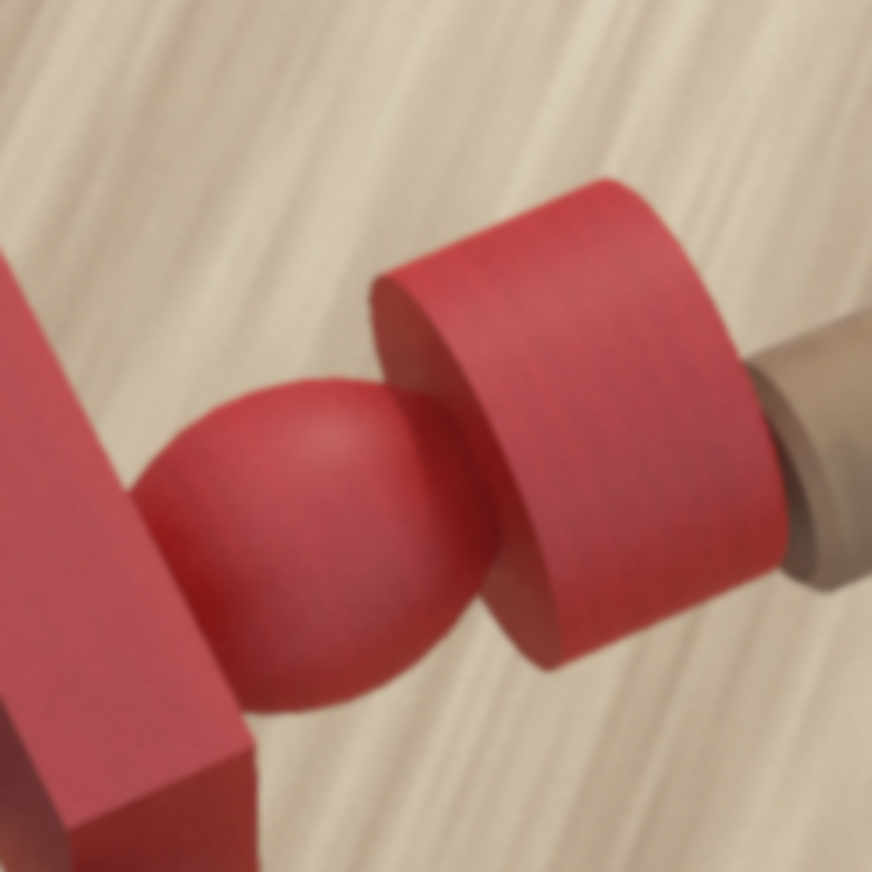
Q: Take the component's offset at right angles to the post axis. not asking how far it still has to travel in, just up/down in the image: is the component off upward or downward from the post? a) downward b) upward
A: b
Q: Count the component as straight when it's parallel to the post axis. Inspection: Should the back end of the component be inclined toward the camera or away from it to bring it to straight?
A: The back end should be inclined 4° toward the camera.
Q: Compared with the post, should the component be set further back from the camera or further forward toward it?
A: Further forward
